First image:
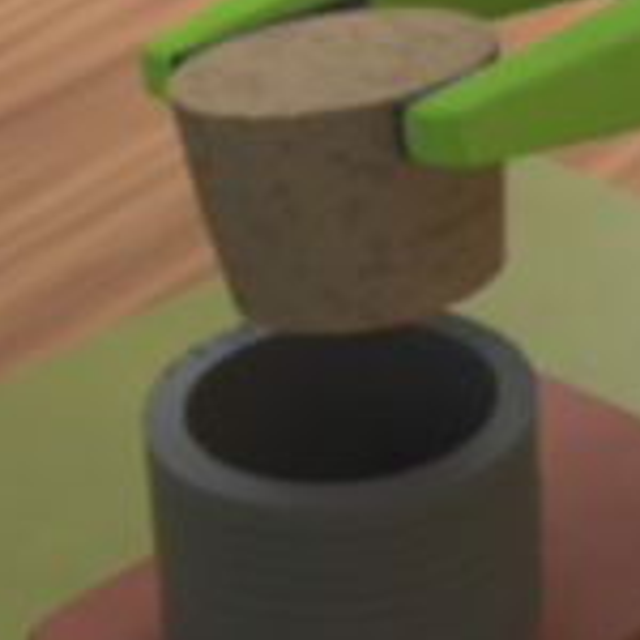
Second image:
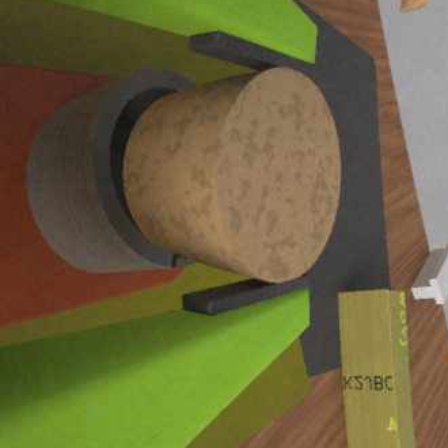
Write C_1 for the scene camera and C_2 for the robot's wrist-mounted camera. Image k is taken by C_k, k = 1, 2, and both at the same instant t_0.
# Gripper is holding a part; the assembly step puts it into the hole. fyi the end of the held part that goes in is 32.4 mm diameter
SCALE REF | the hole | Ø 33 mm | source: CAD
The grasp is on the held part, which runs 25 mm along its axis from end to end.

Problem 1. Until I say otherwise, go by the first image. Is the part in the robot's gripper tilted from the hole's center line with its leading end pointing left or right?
right

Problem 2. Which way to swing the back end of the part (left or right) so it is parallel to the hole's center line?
right

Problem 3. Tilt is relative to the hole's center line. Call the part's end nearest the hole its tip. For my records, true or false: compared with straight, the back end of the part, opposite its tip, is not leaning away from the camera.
False

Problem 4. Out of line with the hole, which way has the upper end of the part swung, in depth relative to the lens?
Away from the lens

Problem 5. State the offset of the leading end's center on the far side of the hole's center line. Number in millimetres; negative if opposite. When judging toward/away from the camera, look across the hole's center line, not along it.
6.9

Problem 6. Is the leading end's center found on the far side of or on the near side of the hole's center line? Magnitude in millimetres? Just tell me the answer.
far side, 6.9 mm
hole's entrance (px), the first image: (343, 397)
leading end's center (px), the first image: (370, 277)
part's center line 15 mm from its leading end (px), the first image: (348, 146)
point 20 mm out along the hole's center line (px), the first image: (333, 232)
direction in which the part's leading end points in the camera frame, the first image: [0.09, 0.95, 0.31]
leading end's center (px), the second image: (182, 172)
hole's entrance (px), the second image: (171, 165)
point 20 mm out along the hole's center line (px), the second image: (242, 148)
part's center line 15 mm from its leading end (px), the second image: (242, 174)
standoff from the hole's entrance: 10.6 mm
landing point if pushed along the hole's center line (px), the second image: (147, 180)
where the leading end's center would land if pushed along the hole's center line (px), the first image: (375, 362)

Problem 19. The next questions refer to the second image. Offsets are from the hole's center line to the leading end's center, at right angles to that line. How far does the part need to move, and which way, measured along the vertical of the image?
1.8 mm toward the top
